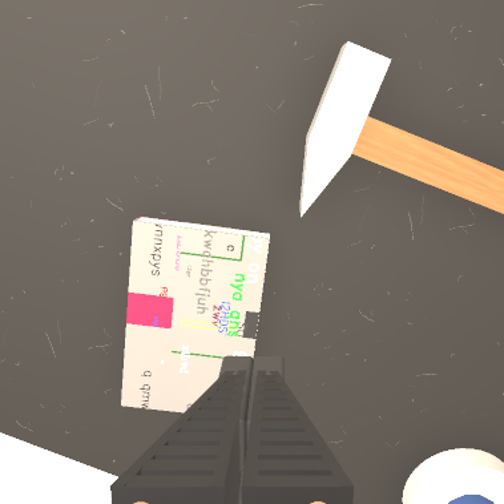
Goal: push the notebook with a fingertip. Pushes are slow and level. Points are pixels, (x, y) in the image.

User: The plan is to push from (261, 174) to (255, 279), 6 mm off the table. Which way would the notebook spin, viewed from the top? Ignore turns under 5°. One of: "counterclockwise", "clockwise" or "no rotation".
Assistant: clockwise
